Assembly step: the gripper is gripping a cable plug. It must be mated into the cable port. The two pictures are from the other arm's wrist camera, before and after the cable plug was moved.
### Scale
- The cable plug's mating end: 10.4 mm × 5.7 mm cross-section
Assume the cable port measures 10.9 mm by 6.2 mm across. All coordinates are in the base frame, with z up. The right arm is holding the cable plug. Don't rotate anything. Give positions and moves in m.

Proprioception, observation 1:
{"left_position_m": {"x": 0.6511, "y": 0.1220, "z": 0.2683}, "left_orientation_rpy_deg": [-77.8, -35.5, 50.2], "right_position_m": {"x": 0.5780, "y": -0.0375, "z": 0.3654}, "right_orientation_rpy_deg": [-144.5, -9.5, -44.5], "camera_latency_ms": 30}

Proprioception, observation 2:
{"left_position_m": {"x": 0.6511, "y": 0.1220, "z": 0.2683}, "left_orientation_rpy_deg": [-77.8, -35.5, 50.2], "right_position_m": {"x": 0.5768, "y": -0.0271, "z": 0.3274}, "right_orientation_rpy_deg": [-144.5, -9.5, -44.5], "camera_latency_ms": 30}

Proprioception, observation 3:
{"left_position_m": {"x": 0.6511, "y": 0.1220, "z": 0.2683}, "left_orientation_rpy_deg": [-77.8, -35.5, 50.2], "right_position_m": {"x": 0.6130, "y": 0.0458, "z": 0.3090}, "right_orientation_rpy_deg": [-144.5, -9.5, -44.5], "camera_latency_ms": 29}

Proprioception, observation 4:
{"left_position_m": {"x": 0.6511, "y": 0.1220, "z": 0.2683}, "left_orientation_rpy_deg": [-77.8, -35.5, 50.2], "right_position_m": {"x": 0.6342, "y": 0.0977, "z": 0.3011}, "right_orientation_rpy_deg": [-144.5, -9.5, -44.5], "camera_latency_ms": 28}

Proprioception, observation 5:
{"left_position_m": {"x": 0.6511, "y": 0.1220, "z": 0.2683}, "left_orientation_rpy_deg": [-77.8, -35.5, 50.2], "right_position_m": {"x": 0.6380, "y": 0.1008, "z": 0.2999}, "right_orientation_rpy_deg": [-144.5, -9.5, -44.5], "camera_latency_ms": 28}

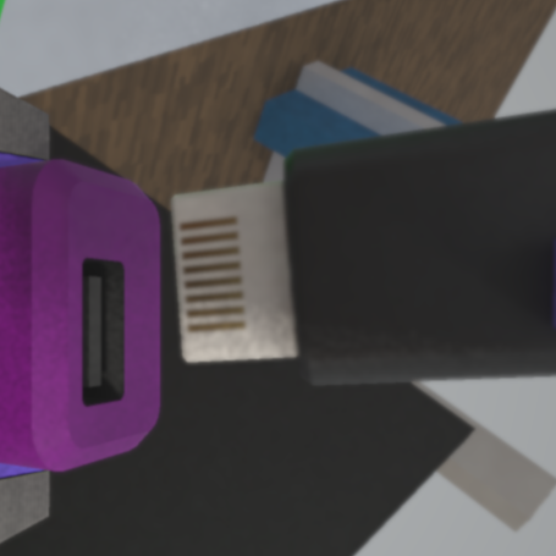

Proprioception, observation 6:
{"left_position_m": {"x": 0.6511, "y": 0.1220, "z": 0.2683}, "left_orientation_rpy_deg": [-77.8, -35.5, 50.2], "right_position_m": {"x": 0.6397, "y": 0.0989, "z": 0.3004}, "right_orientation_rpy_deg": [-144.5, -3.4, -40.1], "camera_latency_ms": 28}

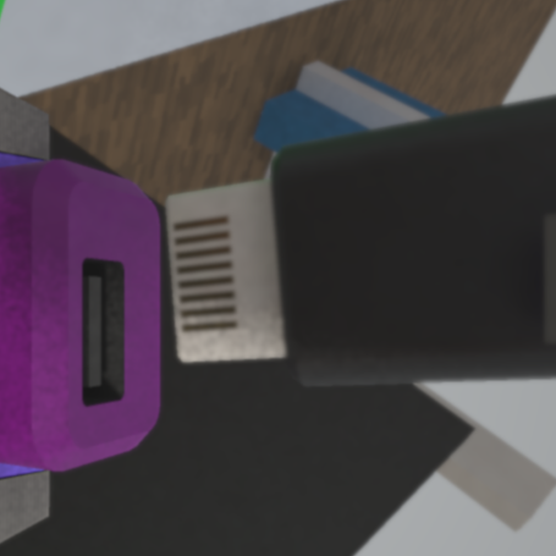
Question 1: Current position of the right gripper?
{"x": 0.6397, "y": 0.0989, "z": 0.3004}

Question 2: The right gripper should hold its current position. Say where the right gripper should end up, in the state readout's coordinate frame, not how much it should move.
{"x": 0.6397, "y": 0.0989, "z": 0.3004}
